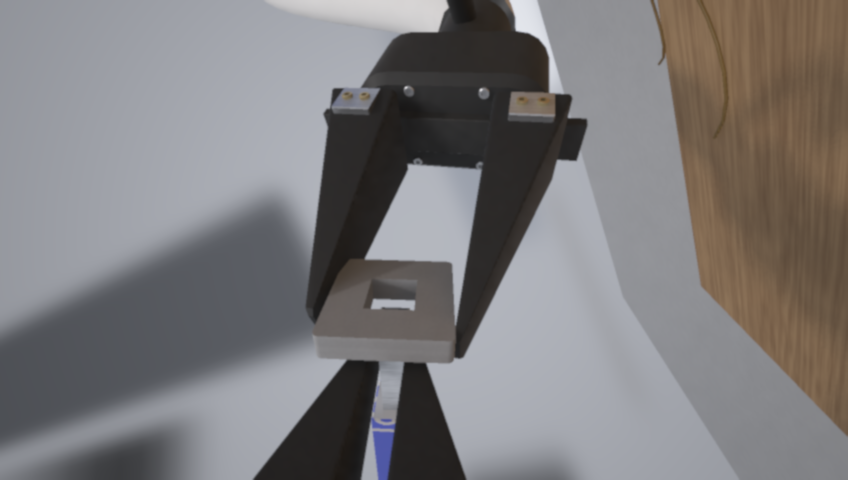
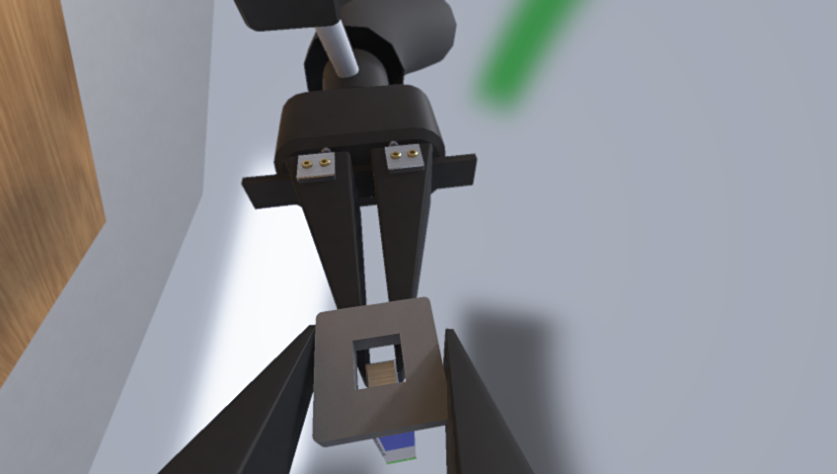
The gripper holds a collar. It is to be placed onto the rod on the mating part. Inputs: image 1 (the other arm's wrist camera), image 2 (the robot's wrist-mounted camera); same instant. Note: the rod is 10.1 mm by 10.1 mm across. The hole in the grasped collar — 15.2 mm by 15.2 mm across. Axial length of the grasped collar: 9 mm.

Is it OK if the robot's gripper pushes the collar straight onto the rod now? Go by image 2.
Yes. It's lined up and straight, so push it straight on.
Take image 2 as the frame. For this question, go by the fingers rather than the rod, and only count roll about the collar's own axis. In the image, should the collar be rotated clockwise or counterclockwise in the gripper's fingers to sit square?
clockwise
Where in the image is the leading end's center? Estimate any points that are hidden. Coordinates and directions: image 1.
(392,314)
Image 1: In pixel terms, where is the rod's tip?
(393,316)
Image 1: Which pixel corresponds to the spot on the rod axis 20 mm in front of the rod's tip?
(390,265)
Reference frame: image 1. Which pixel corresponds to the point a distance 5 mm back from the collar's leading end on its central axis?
(392,302)
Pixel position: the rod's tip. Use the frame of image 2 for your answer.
(381,376)
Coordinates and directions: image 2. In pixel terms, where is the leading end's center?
(380,369)
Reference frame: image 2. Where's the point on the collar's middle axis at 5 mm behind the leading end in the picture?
(379,364)
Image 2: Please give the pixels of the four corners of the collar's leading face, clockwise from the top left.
(321,323), (428,307), (451,424), (319,448)
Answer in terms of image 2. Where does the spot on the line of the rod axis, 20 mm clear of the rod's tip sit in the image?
(375,354)
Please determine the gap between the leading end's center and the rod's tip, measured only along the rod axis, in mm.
2.1 mm
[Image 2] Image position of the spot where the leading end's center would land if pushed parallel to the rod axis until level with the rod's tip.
(381,371)
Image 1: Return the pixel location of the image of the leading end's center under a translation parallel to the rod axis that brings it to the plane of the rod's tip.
(392,319)
